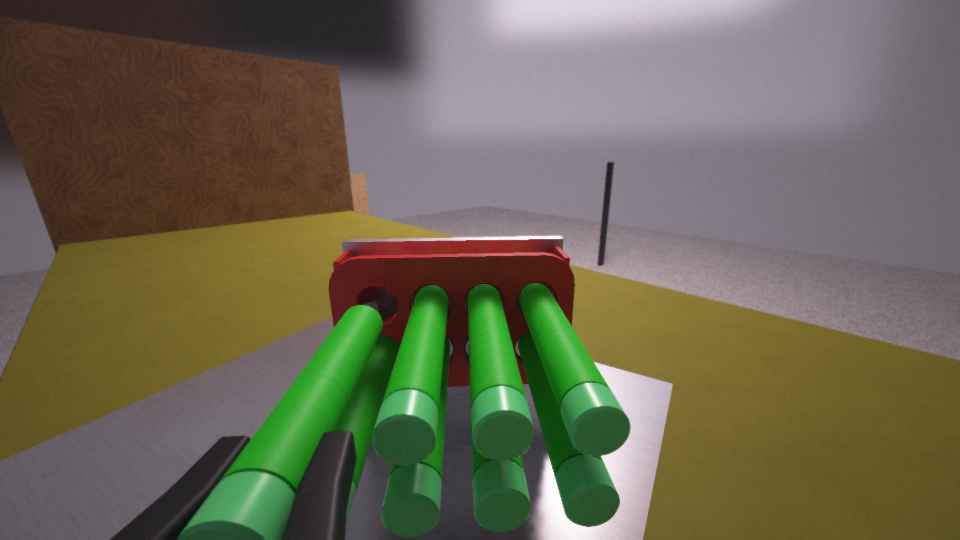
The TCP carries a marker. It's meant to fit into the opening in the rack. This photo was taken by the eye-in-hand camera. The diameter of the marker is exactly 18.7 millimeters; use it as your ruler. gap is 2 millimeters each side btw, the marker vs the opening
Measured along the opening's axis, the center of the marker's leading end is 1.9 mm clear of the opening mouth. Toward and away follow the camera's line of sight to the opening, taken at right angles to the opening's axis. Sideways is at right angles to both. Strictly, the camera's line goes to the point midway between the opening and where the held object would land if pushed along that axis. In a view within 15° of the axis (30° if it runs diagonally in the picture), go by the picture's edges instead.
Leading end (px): (375, 301)
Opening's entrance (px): (376, 306)
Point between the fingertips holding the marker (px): (289, 449)
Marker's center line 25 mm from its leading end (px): (363, 321)
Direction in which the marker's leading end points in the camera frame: [-0.06, -0.29, 0.95]
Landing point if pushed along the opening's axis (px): (376, 300)
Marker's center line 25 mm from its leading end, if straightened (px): (363, 321)

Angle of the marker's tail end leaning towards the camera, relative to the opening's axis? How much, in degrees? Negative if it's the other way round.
1

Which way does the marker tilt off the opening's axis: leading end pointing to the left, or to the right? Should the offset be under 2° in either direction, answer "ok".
ok

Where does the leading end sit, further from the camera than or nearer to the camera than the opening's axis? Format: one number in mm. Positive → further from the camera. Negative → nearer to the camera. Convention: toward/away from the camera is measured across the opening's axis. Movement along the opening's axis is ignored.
-2.9

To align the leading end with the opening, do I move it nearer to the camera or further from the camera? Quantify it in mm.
2.9 mm further

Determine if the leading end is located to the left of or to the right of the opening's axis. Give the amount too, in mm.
1.8 mm left
